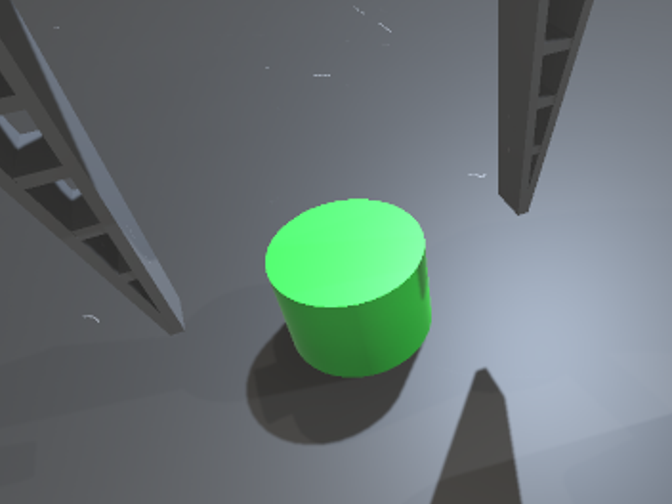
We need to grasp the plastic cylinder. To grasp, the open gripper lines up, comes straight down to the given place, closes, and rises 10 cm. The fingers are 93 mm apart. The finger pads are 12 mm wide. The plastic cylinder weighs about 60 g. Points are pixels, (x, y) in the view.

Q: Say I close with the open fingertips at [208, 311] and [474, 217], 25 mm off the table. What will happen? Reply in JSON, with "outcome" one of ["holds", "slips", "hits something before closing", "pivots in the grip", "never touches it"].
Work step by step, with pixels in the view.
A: Way in: clear.
The fingers overlap it by 10 mm from their tips.
Width at the pads: 49 mm
Once gripped, the pads press on it head-on.
Weight: about 60 g
Center of mass: [354, 286], 4 mm horizontally from the middle of where it's gripped
The pads can hold that.
Answer: {"outcome": "holds"}
